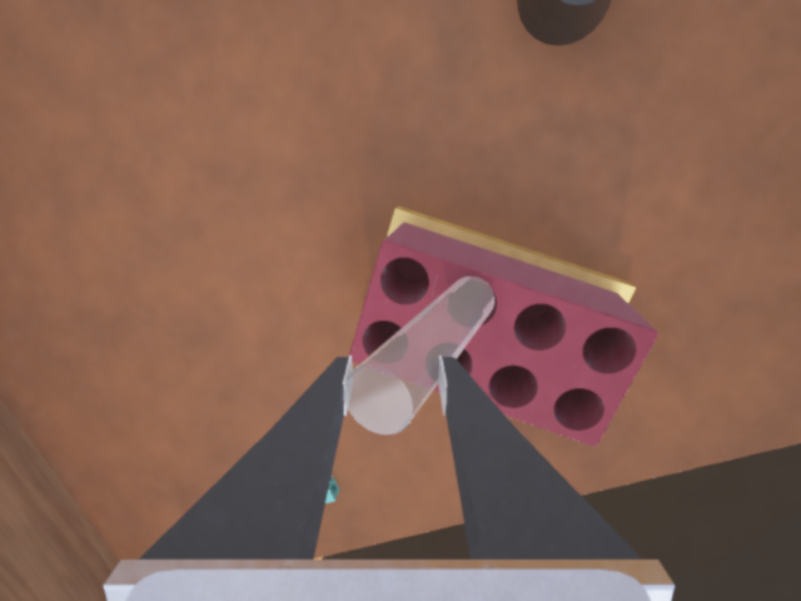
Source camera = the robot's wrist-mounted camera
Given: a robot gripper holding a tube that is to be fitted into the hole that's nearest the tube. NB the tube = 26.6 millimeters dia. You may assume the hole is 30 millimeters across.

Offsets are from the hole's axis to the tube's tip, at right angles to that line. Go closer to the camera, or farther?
Farther.
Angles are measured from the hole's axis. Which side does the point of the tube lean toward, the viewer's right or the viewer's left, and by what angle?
The viewer's right, 14.5°
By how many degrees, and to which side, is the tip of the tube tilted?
14.5° to the right
